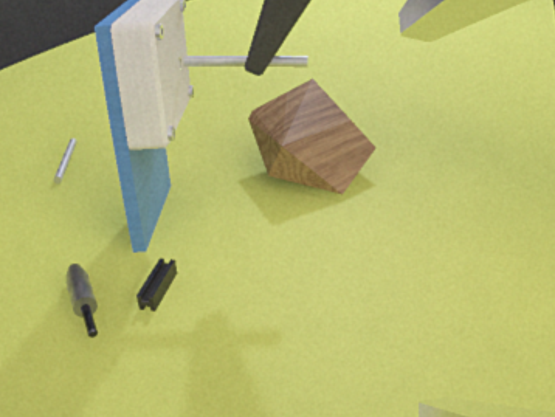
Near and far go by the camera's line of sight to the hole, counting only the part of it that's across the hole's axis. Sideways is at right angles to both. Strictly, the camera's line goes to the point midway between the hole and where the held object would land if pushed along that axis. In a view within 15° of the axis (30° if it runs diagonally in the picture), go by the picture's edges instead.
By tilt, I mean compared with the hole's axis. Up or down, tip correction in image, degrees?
Down 2.2°
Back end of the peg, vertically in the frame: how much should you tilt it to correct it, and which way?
2.2°, up
